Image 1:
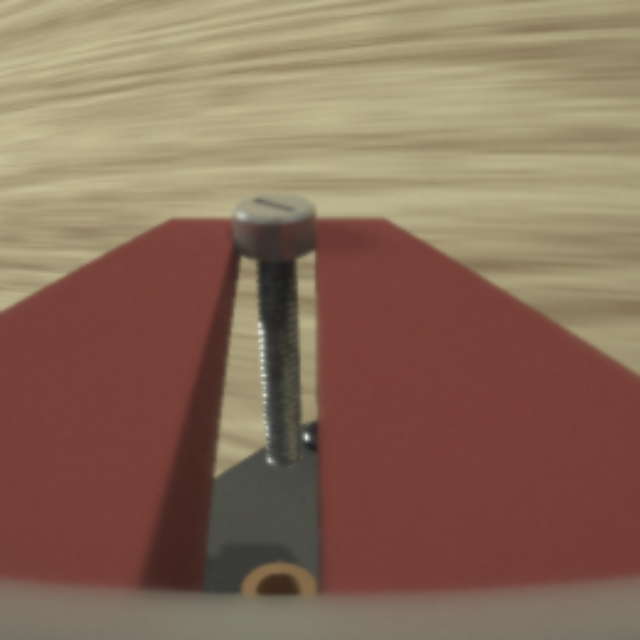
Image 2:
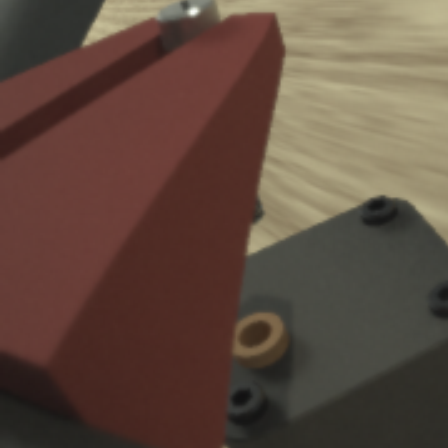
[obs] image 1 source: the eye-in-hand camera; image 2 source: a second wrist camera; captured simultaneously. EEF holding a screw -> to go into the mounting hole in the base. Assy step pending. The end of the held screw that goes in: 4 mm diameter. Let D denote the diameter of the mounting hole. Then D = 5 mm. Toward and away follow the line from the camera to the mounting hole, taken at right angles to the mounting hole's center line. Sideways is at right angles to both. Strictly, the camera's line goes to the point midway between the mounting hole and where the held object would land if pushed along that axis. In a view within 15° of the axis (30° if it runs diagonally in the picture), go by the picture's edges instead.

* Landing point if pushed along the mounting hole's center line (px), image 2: (285, 296)
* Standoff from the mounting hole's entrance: 12.7 mm
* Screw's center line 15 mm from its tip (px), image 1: (279, 332)
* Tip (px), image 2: (251, 218)
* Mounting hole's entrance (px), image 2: (255, 333)
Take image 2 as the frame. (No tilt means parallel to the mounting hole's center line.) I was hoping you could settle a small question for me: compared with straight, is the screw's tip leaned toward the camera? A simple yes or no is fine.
Yes
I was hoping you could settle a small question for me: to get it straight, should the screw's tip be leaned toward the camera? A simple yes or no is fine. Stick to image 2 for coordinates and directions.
No
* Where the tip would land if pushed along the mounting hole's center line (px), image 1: (288, 541)
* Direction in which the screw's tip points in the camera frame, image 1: [0.02, 0.92, 0.40]
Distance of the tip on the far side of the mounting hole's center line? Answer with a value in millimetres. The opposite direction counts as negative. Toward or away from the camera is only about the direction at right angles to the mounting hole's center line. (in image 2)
4.5
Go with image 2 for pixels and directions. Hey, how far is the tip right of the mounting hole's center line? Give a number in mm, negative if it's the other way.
6.2
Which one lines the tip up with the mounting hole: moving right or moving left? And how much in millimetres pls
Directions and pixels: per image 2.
6.2 mm left
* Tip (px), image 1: (285, 457)
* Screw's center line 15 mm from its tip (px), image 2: (214, 110)
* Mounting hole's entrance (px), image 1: (279, 589)
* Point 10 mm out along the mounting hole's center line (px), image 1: (275, 525)
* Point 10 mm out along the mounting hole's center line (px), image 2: (225, 273)
